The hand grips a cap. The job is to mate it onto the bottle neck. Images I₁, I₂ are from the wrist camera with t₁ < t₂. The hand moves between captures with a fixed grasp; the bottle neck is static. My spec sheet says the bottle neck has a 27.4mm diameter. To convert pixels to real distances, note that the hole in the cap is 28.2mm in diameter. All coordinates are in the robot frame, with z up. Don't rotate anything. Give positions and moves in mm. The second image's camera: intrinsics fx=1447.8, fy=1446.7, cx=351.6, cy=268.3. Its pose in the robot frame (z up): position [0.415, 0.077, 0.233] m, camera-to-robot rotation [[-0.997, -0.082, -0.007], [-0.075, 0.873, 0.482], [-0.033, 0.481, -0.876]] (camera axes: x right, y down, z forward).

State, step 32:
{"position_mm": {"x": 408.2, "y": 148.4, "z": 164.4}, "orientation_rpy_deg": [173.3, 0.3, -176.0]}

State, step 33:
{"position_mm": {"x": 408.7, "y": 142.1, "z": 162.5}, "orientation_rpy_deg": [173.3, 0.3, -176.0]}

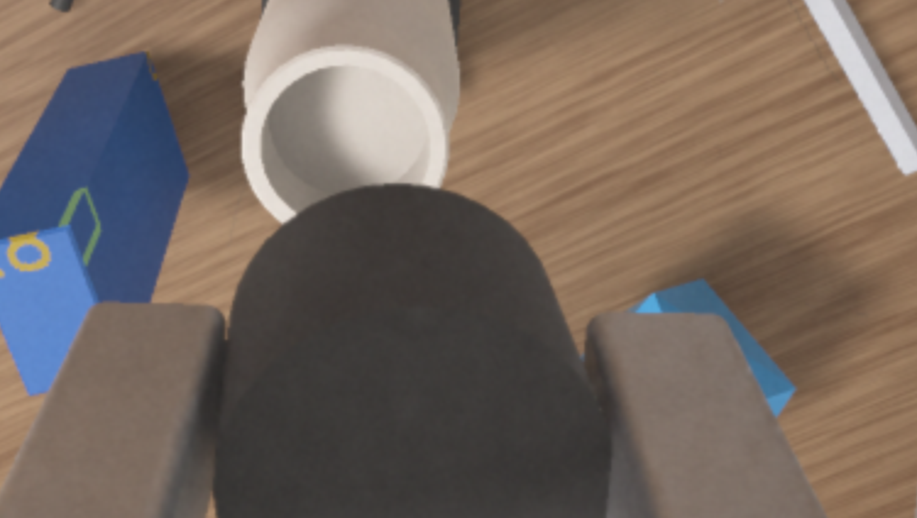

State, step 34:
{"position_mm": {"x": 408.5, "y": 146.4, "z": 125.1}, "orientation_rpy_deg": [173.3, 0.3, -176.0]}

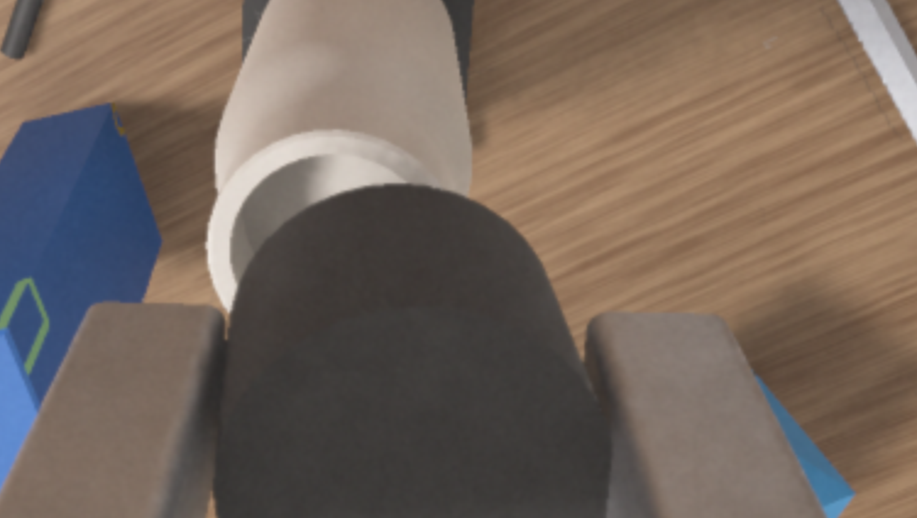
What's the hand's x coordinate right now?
408.5 mm
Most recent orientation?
[173.3, 0.3, -176.0]
